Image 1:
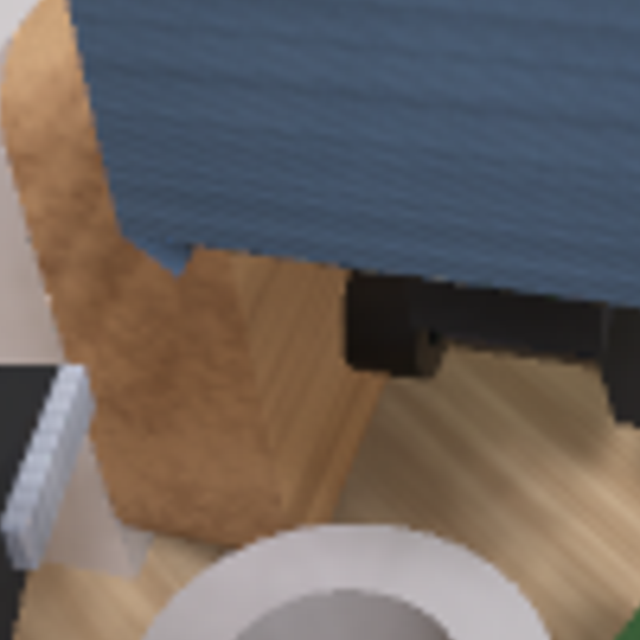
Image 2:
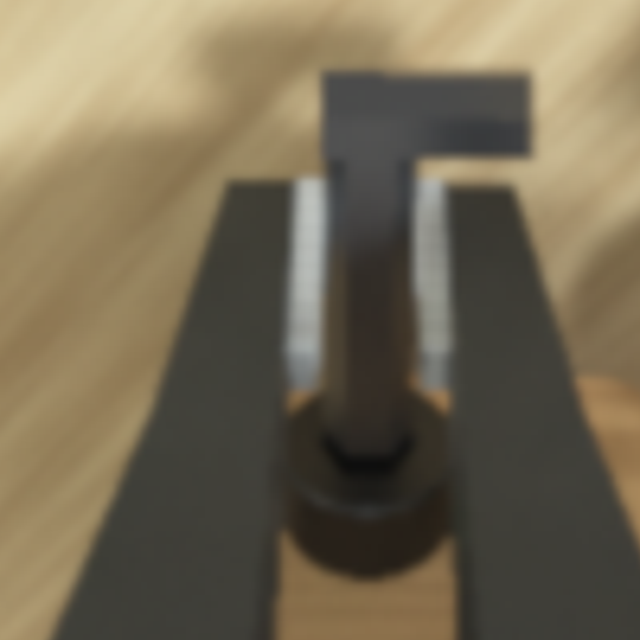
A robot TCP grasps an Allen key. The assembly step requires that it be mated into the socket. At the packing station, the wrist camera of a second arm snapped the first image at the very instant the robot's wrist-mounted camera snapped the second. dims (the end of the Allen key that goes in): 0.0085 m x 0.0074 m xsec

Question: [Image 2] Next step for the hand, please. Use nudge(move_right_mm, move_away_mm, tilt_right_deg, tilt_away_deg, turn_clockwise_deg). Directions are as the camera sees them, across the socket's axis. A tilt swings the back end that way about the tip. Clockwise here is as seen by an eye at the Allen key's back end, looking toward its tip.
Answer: nudge(0.0, 0.1, 0, 0, 0)
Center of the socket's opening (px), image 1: (438, 313)
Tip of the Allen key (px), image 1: (450, 315)
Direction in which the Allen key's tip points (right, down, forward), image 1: [-0.98, -0.13, 0.15]
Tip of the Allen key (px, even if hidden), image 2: (368, 429)
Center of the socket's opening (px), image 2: (368, 440)
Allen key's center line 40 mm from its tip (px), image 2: (371, 100)
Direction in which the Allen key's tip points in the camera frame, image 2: [-0.01, 0.83, 0.56]
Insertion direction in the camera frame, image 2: [-0.01, 0.83, 0.56]
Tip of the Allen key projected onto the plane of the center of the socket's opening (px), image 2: (368, 441)
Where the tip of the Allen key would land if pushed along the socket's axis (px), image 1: (438, 313)
